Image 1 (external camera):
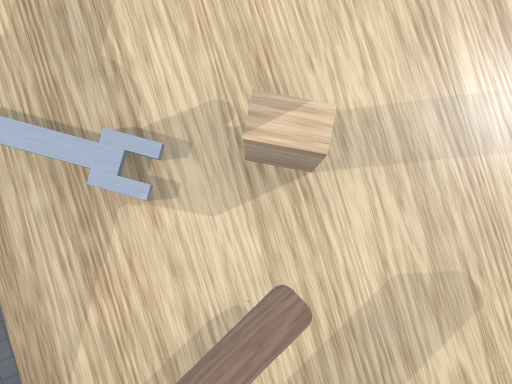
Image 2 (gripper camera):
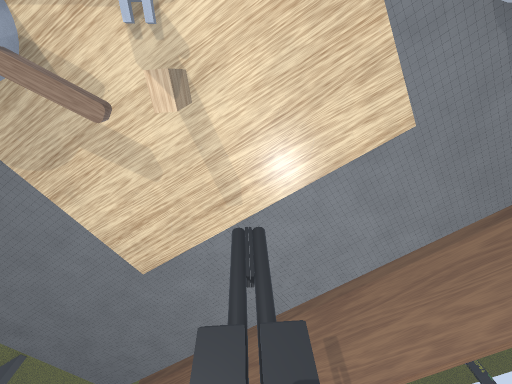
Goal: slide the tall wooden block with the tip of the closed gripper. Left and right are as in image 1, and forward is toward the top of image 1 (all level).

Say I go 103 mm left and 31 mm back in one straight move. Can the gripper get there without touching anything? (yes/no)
yes
